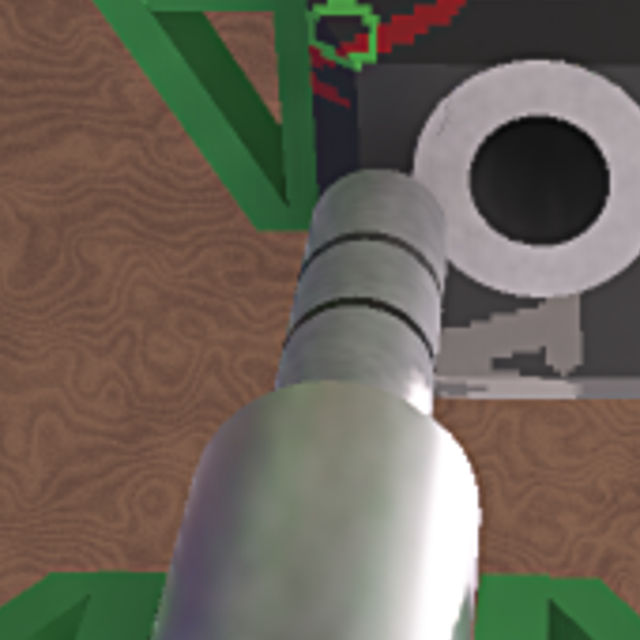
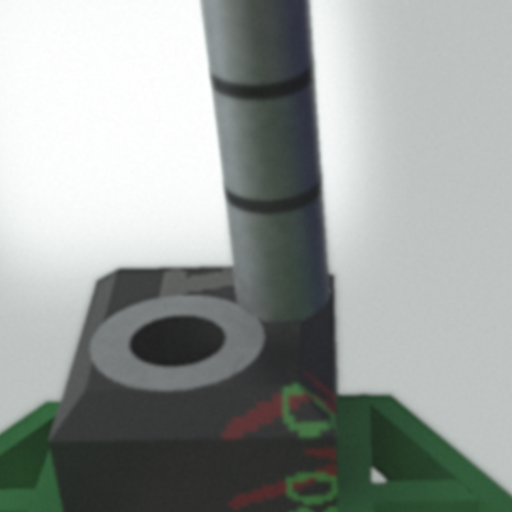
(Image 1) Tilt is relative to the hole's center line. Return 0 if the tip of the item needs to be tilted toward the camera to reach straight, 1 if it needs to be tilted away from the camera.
0
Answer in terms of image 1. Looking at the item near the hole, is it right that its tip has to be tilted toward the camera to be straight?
Yes
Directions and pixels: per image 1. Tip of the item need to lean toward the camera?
Yes
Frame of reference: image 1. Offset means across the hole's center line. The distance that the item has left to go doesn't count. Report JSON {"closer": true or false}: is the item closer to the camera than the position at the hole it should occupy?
{"closer": false}
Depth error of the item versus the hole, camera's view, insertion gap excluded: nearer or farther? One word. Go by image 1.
farther
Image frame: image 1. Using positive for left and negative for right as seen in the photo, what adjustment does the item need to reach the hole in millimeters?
-7.0 mm
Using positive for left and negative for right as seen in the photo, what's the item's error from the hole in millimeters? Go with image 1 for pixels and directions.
+7.0 mm
